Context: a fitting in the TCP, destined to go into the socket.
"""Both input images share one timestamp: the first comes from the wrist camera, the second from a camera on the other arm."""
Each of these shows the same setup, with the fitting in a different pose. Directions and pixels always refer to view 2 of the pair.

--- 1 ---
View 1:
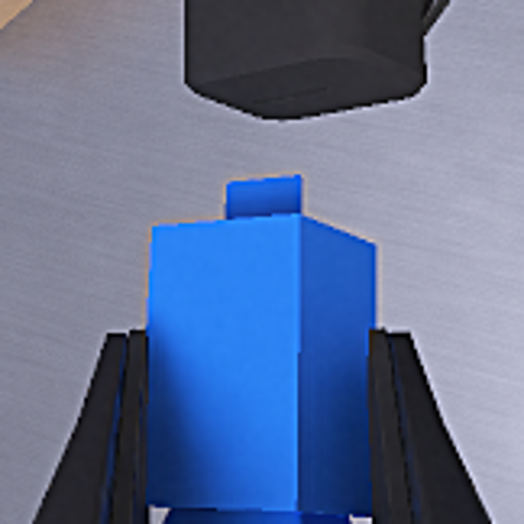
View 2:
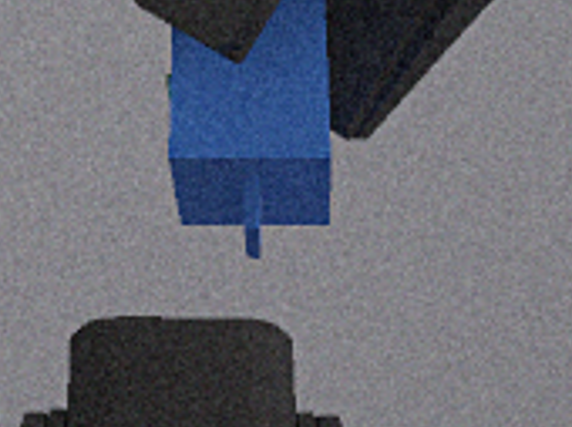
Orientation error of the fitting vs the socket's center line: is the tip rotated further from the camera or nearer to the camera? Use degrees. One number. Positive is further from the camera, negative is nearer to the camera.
-2
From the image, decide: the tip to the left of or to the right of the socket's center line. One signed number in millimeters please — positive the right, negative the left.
+8.5
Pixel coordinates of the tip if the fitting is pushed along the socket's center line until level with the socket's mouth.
x=256, y=352

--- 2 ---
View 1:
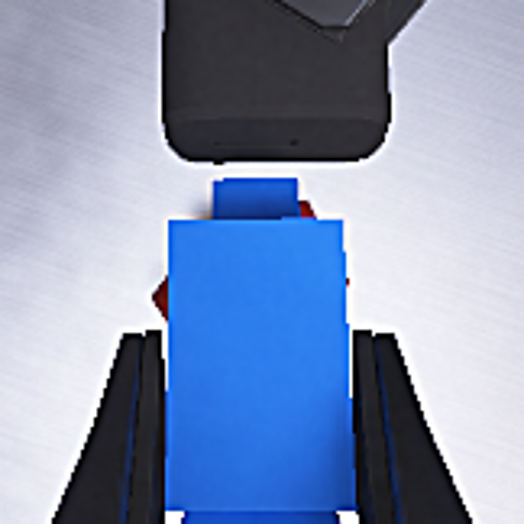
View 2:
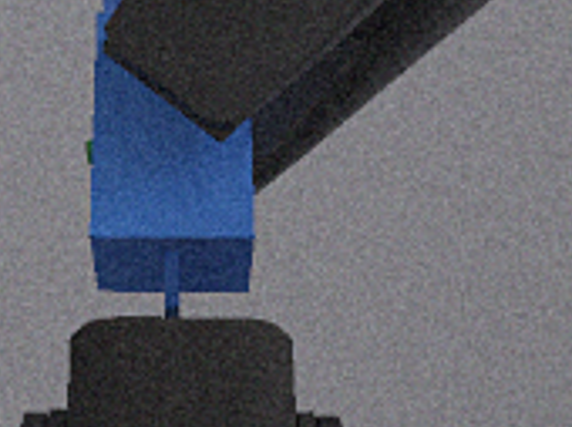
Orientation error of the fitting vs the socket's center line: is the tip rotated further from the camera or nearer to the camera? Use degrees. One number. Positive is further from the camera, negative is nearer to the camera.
0
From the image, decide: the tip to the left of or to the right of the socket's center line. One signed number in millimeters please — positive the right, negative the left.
0.0
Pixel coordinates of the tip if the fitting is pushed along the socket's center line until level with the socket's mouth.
x=172, y=356

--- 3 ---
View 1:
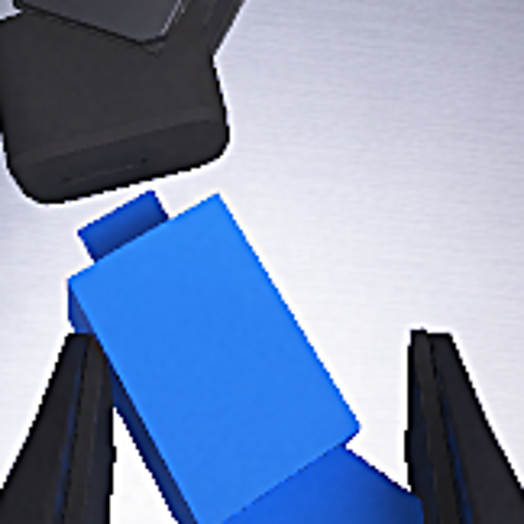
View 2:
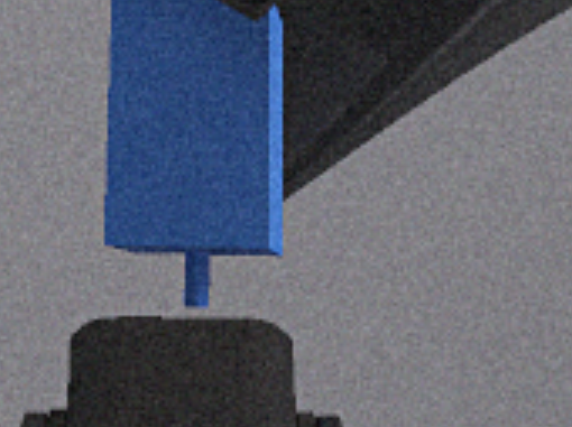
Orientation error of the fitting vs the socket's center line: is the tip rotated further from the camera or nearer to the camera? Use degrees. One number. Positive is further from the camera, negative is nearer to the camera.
+17
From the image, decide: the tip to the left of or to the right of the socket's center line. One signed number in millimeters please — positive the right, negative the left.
+2.5
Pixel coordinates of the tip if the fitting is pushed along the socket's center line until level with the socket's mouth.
x=196, y=356
